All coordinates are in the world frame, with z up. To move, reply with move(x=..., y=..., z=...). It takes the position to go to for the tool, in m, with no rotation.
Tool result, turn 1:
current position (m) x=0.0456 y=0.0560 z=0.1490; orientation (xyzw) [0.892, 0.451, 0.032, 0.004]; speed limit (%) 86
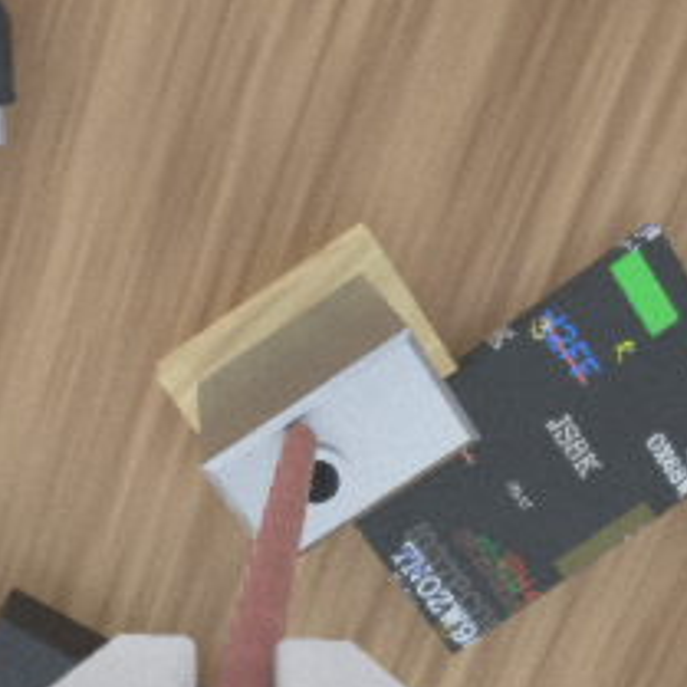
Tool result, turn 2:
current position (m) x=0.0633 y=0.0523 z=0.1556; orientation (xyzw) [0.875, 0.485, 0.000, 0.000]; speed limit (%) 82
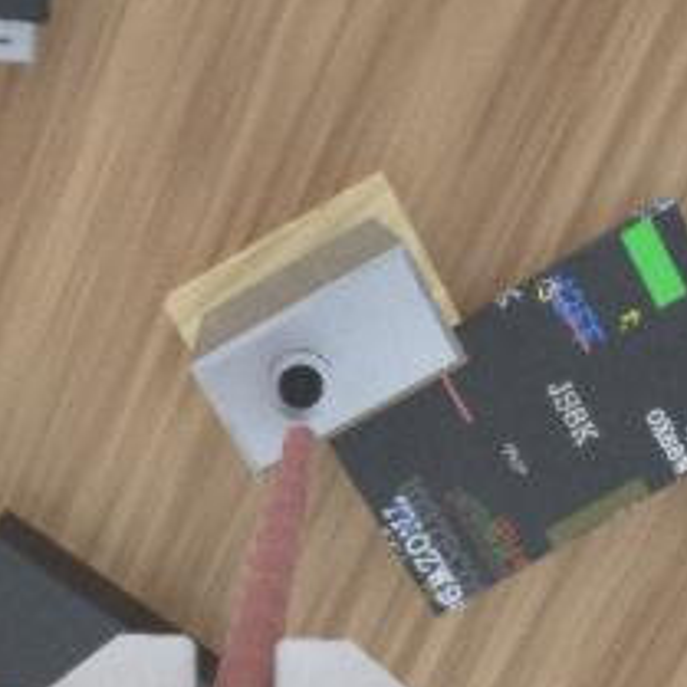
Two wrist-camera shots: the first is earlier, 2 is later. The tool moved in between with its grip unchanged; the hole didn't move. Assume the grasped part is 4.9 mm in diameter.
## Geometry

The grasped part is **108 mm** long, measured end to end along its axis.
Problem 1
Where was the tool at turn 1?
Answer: x=0.0456 y=0.0560 z=0.1490
